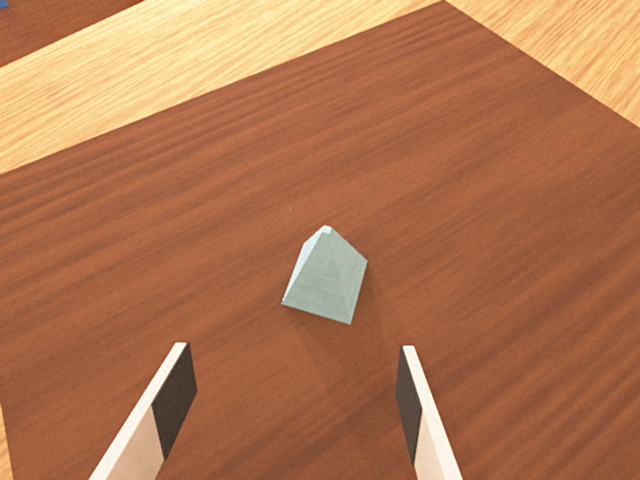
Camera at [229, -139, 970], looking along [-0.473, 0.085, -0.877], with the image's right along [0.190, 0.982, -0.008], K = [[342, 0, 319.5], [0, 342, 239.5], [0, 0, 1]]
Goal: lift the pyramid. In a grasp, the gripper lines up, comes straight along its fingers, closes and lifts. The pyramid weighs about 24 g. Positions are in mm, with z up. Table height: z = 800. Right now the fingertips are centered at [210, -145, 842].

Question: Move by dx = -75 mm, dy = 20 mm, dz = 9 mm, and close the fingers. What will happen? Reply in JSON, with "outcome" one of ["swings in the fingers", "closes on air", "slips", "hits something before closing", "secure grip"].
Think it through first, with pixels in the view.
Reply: Open fingertips: [229, 178] and [394, 179]
Their height above the table: 51 mm
Way in: clear.
Between the pads: nothing. They close 3 mm to the side of it.
Answer: {"outcome": "closes on air"}

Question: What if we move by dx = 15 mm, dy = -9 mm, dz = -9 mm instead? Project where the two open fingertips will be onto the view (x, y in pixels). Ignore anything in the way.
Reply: [177, 419] and [381, 423]

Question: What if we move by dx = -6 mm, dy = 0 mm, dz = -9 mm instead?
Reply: [201, 353] and [387, 356]

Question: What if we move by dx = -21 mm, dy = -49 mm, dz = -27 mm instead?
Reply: [100, 349] and [263, 352]
